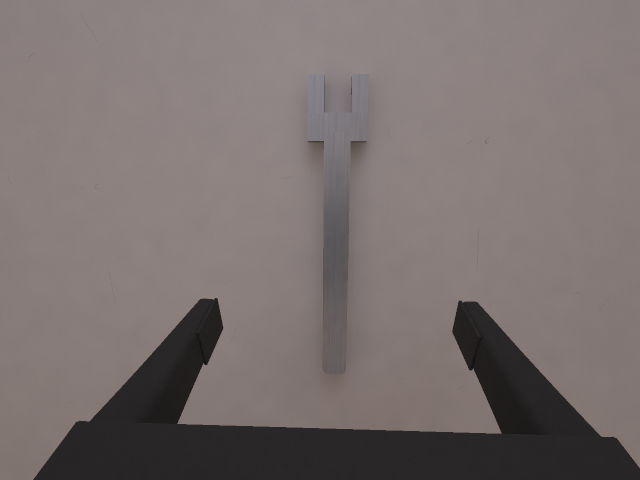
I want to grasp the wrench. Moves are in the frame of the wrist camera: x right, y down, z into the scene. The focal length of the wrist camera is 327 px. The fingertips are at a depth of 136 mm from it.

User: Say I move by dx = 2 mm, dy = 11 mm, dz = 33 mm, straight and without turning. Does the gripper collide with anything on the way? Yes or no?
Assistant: No
